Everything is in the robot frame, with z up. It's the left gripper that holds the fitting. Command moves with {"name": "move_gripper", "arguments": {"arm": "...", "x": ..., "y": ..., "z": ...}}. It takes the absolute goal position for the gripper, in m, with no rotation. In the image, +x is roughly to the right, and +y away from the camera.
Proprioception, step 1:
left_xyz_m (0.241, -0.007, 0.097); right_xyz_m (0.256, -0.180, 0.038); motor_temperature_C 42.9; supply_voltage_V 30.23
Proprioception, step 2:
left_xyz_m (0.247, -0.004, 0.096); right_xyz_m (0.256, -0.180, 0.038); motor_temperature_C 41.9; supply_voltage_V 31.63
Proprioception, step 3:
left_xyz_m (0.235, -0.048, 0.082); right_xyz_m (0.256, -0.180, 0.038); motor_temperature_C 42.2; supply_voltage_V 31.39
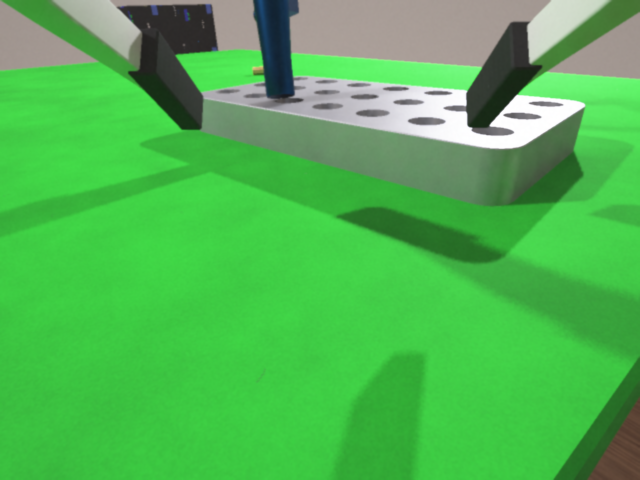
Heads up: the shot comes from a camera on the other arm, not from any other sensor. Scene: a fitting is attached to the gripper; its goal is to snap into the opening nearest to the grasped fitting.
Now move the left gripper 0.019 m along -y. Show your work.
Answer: Now at (0.235, -0.048, 0.082)
Move by (0.000, -0.019, 0.000)
x: 0.235 + 0.000 = 0.235
y: -0.048 - 0.019 = -0.067
z: 0.082 + 0.000 = 0.082
=> {"name": "move_gripper", "arguments": {"arm": "left", "x": 0.235, "y": -0.067, "z": 0.082}}
